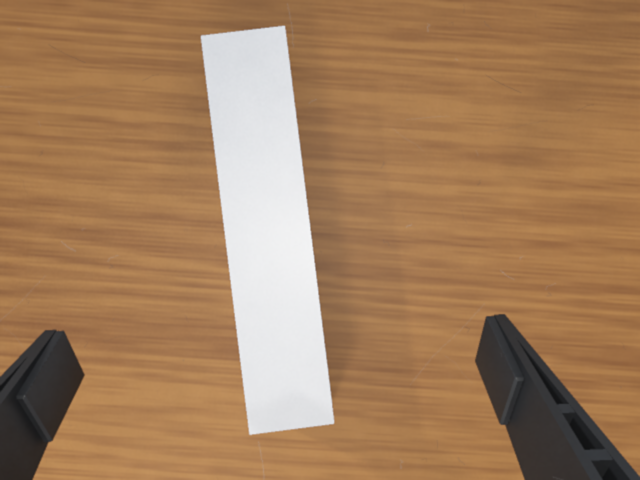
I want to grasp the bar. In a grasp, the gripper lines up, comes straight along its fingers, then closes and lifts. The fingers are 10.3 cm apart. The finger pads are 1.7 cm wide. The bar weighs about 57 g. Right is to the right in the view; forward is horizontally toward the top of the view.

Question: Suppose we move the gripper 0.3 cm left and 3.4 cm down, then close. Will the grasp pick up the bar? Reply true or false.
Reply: true

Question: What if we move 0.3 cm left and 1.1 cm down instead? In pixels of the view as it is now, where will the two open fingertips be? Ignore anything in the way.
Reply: (86, 343) and (454, 330)

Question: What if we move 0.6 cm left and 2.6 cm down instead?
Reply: (99, 333) and (430, 321)

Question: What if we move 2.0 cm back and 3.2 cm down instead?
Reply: (126, 391) and (442, 380)

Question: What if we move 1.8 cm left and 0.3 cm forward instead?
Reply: (3, 339) and (408, 325)
